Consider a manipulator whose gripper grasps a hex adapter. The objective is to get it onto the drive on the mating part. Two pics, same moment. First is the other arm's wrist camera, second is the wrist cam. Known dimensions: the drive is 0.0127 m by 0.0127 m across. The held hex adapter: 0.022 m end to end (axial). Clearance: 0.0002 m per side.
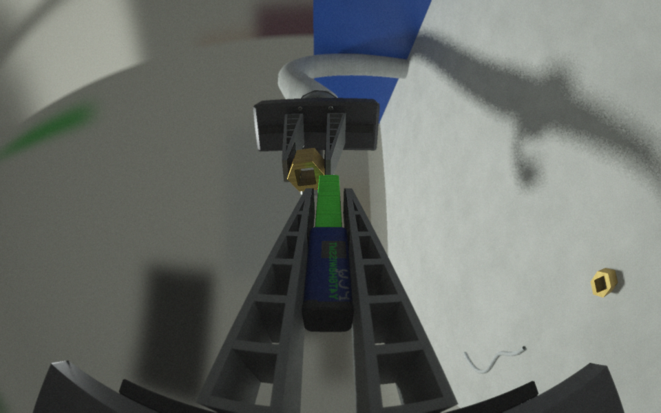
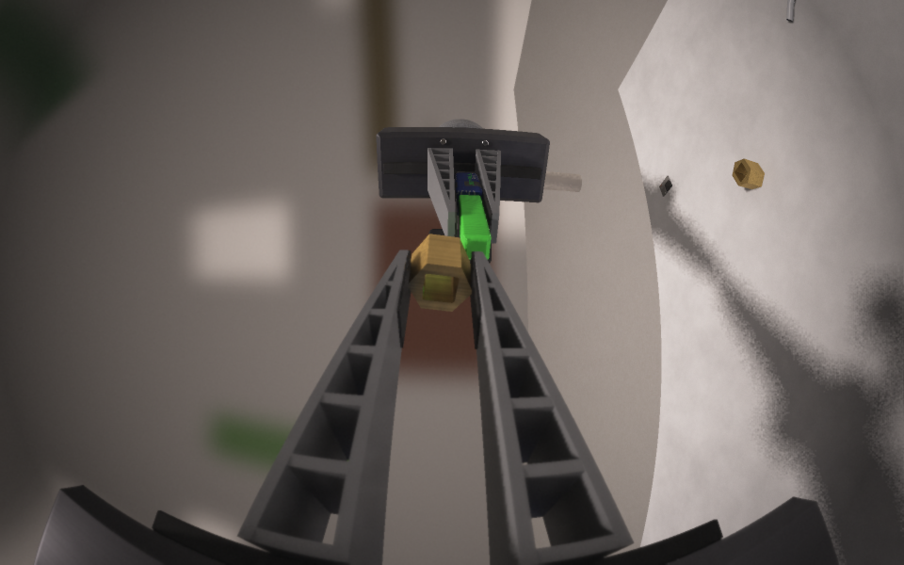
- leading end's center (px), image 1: [305, 177]
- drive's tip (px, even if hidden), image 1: [329, 182]
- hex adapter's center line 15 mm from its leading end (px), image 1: [307, 166]
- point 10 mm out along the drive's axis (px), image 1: [329, 175]
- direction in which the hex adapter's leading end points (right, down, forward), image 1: [0.00, 0.60, -0.80]
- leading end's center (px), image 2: [441, 257]
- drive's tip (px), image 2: [476, 249]
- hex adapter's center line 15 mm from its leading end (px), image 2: [440, 277]
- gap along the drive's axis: 0.40 cm
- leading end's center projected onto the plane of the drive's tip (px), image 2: [441, 252]
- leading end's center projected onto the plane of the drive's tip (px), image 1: [304, 179]
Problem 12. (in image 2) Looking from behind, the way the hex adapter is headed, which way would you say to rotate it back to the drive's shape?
Counterclockwise.
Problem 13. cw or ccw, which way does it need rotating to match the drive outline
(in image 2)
ccw
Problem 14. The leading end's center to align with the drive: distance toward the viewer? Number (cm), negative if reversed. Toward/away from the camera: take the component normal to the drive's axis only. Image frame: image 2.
0.04
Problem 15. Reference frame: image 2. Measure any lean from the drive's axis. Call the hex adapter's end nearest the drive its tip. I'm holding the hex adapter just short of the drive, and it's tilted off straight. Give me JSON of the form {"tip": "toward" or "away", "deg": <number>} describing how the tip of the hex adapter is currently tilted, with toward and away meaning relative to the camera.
{"tip": "toward", "deg": 3.2}
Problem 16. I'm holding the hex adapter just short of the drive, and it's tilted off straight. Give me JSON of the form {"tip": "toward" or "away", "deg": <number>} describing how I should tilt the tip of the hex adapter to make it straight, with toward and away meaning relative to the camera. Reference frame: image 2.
{"tip": "away", "deg": 3.2}
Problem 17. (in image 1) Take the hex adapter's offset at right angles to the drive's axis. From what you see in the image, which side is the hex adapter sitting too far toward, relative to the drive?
The left
